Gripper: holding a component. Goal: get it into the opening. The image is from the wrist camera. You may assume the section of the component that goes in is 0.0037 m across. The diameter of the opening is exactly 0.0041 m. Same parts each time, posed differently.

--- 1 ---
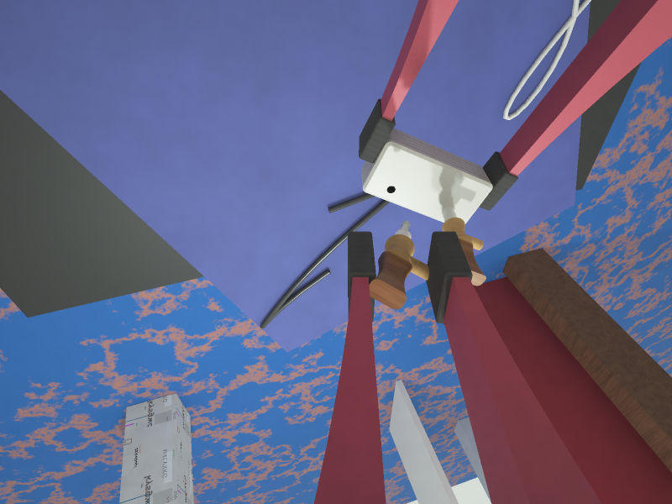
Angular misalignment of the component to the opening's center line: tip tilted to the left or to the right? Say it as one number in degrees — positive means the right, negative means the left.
9
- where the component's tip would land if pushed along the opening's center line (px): x=398, y=189
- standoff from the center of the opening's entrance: 29.4 mm

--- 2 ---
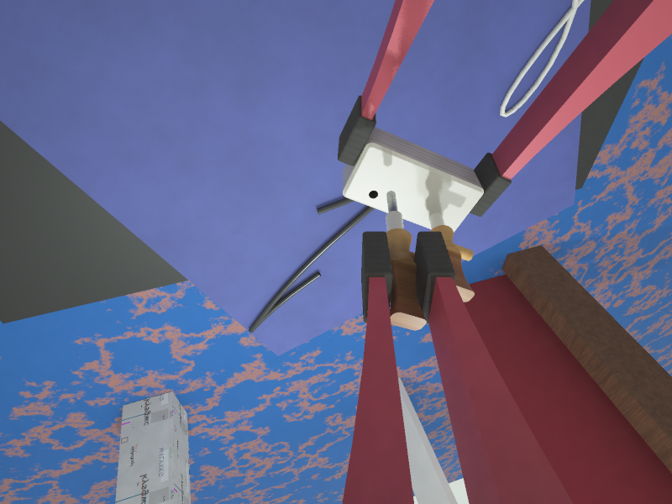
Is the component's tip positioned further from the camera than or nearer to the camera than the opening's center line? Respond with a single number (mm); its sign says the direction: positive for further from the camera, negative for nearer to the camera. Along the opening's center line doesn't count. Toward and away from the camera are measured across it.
-6.1
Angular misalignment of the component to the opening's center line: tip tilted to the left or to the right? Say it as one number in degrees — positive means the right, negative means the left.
1
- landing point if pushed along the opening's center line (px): x=388, y=179
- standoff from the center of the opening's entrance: 11.8 mm

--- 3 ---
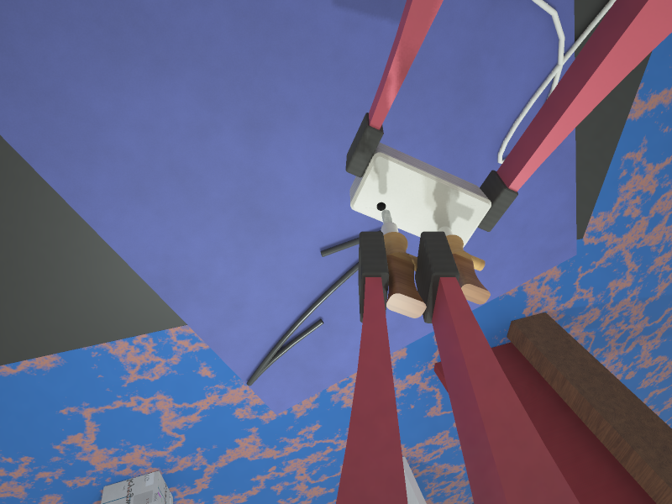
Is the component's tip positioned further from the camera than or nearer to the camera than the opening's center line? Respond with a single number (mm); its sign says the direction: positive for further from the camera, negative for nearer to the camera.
-0.6
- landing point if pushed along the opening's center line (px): x=383, y=204
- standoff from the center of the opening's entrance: 9.5 mm

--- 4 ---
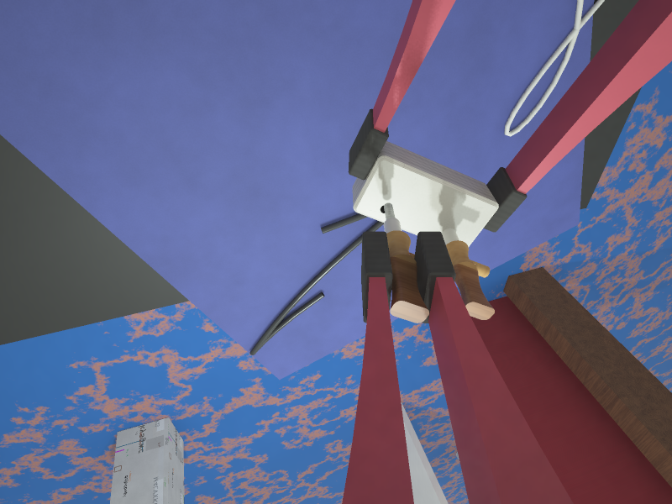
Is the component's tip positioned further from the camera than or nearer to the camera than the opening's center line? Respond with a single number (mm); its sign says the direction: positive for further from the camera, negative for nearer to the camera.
-3.3
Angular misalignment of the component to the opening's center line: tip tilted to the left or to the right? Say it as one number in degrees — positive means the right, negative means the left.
-1
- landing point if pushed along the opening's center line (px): x=387, y=202
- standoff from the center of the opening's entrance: 3.7 mm

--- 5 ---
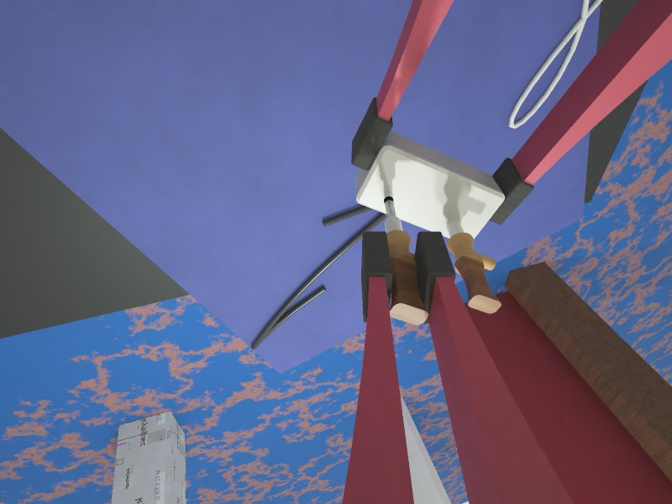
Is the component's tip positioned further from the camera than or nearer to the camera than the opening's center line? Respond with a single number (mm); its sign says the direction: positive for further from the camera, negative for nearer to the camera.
0.0
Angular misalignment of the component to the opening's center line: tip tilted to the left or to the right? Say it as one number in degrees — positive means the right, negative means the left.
0
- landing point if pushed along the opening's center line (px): x=388, y=200
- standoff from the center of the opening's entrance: 2.6 mm

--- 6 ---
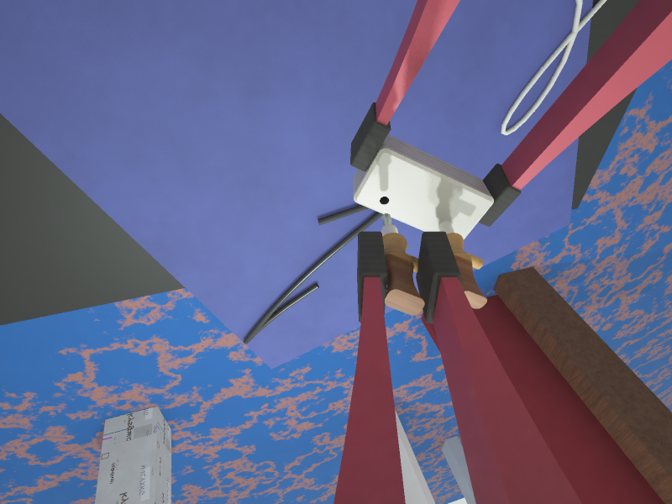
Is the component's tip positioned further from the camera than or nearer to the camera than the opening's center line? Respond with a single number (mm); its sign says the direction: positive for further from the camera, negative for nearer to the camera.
1.5
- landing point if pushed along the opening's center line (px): x=384, y=203
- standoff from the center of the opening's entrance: 11.1 mm
